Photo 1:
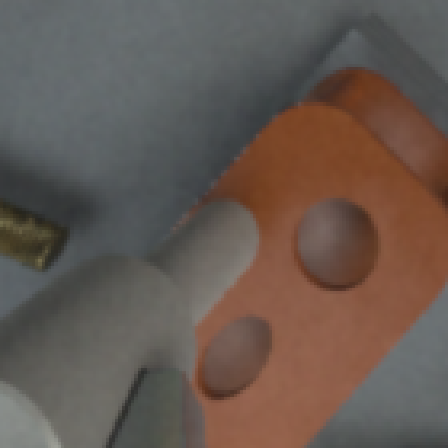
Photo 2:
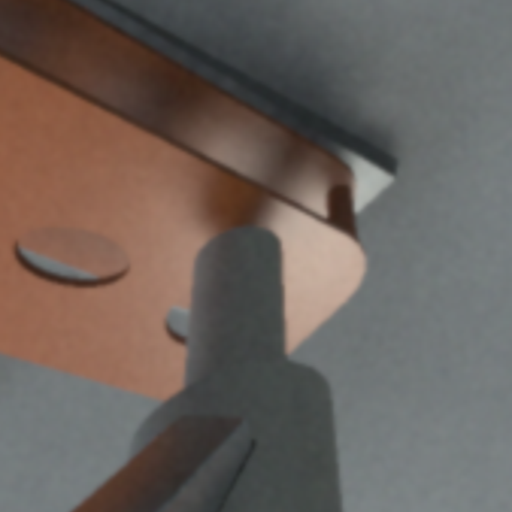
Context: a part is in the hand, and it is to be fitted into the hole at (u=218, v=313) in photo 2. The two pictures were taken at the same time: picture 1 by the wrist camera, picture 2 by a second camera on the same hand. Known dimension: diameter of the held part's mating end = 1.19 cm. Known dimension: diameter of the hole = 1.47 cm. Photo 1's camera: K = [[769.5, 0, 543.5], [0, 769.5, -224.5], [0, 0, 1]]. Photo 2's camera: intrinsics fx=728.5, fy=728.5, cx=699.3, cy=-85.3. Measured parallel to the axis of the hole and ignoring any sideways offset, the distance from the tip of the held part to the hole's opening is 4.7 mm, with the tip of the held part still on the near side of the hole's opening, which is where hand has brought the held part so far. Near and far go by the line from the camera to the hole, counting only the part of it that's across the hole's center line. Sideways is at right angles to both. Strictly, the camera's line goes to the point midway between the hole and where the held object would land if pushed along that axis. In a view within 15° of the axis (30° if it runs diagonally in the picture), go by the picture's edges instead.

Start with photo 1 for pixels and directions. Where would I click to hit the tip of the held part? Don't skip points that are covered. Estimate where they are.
(225, 236)
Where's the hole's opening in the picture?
(335, 244)
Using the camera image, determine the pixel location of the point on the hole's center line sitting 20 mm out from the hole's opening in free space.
(287, 316)
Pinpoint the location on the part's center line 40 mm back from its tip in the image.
(55, 403)
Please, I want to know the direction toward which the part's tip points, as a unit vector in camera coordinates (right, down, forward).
[0.06, 0.13, 0.99]
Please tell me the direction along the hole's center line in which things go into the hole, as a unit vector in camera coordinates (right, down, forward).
[0.07, 0.10, 0.99]
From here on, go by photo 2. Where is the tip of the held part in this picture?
(239, 252)
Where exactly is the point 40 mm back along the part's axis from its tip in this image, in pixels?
(234, 506)
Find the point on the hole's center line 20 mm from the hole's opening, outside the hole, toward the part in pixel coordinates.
(207, 422)
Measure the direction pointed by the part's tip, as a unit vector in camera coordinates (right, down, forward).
[-0.48, -0.38, 0.79]
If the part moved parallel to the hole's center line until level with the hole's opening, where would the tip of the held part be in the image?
(240, 231)
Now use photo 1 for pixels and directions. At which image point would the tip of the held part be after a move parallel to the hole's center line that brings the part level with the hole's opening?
(238, 222)
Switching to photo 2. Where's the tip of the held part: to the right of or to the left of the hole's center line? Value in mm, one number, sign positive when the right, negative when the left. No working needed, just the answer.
2.2
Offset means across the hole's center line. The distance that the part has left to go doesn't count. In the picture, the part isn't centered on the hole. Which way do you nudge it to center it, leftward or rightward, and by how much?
Leftward, 2.2 mm
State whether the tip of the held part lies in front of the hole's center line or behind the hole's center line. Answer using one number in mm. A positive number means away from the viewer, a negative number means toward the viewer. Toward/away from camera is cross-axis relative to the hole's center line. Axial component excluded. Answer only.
-16.8
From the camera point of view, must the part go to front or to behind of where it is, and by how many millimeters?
To behind, 16.8 mm
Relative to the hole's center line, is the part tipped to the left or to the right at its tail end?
right
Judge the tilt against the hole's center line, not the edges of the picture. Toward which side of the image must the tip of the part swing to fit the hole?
Right
